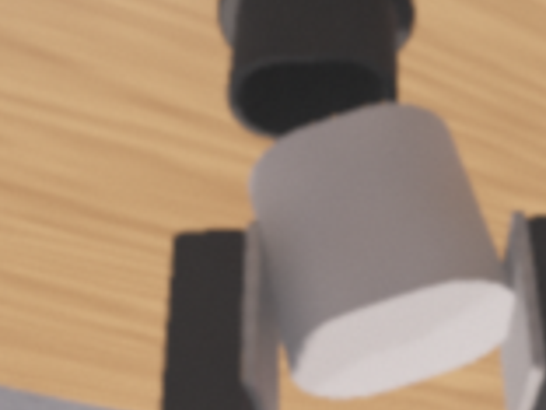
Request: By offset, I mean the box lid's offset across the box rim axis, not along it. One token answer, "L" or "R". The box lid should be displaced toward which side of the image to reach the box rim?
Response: L
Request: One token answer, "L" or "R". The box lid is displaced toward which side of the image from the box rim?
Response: R
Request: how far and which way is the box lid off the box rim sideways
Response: 5 mm right
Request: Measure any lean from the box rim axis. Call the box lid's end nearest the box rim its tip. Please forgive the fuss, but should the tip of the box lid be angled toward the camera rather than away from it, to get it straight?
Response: Yes
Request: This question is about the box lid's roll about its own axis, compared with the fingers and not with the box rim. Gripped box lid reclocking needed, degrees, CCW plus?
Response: -10°
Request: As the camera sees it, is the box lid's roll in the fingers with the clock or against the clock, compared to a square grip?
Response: against the clock
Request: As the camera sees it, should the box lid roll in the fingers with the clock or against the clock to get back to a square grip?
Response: with the clock
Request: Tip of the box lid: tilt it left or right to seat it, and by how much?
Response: Right by 13°
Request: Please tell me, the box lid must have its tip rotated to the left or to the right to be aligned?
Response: To the right.
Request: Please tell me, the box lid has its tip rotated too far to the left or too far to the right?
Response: Too far to the left.
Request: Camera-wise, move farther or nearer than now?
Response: Nearer
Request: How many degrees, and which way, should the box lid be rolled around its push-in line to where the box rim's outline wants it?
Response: 10° clockwise.
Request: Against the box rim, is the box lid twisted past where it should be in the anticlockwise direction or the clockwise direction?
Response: anticlockwise
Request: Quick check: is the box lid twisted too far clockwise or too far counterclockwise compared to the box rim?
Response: counterclockwise
